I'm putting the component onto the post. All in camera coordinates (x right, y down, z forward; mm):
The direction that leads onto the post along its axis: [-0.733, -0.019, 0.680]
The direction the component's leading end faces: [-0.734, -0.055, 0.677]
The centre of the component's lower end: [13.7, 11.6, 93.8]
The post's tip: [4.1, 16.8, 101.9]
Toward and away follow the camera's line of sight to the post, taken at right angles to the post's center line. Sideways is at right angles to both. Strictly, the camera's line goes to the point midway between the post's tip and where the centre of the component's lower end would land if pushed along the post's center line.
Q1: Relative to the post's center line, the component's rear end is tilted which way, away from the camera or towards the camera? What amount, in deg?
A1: away, 1°
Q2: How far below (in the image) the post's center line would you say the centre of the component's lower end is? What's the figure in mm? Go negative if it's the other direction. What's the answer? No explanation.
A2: -5.4
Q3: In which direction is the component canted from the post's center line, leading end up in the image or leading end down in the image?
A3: up
